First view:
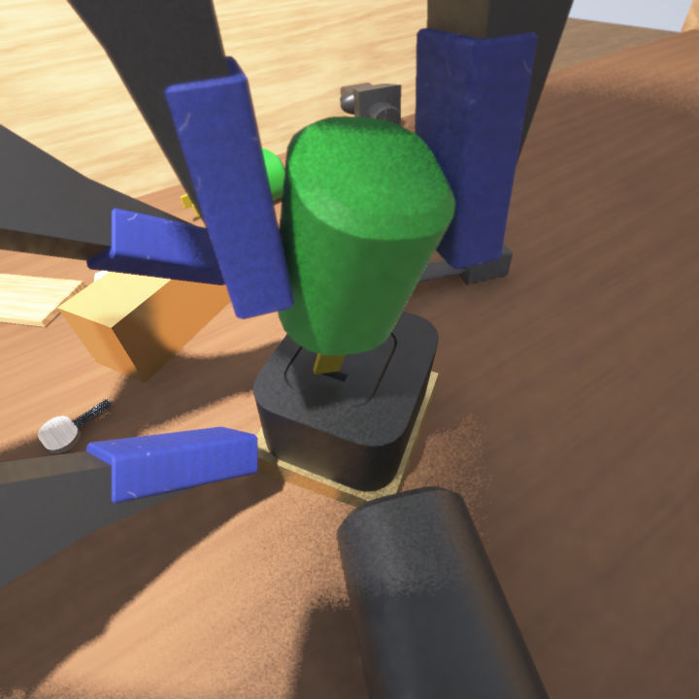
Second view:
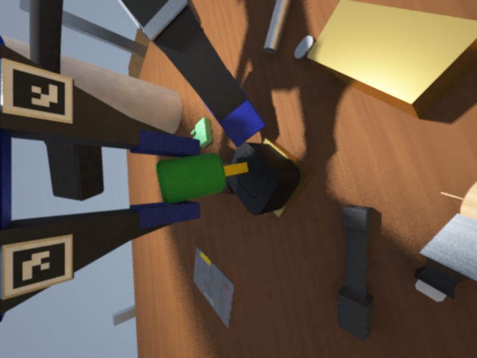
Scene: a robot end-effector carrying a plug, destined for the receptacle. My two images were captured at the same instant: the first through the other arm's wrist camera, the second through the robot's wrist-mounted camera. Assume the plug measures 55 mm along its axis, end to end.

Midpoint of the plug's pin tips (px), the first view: [320, 349]
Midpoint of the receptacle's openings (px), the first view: [342, 356]
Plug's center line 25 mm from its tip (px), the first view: [338, 287]
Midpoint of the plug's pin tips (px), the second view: [243, 167]
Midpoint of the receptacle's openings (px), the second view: [249, 175]
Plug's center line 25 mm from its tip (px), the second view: [208, 173]
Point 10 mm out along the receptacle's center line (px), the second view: [237, 176]
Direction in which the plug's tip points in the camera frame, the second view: [0.90, -0.20, 0.39]
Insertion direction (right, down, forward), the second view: [0.79, -0.07, 0.60]
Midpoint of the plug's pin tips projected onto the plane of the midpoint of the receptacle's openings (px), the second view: [248, 166]
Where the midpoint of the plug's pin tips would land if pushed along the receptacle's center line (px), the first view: [320, 361]

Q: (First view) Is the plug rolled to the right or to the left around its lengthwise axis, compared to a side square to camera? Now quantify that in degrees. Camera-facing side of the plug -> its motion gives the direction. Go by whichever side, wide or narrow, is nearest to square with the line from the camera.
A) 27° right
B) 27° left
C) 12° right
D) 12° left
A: A

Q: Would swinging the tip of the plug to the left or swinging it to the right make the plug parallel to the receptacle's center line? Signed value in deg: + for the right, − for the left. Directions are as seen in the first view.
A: 11

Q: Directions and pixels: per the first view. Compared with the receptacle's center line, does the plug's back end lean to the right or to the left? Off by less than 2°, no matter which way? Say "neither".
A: Right

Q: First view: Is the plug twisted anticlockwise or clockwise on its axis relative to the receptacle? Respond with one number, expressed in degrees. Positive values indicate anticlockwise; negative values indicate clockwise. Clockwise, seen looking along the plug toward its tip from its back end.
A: 38

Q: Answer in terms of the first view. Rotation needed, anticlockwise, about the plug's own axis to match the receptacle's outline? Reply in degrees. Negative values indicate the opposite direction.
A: -38

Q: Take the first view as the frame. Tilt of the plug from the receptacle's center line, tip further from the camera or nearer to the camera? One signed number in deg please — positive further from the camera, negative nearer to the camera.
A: 12

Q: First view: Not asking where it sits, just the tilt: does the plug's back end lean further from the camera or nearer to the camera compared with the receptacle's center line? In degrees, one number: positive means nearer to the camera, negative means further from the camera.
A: 12

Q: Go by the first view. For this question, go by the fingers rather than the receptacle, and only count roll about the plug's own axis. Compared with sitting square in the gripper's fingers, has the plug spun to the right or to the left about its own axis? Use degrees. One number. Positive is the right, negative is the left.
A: -2

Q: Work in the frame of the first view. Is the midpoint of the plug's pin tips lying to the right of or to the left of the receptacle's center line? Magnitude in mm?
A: 6 mm left

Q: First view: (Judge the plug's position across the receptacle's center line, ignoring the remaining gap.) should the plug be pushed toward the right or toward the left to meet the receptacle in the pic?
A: toward the right

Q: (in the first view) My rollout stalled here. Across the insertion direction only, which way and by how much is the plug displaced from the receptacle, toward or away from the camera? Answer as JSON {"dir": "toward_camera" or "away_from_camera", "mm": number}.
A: {"dir": "toward_camera", "mm": 1}

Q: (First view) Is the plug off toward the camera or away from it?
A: toward
